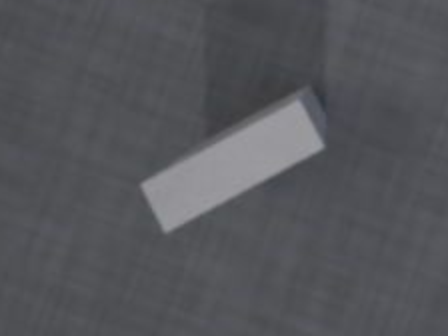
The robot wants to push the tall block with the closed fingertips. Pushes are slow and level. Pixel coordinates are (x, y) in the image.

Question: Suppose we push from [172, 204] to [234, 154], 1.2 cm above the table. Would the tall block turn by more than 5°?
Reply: No
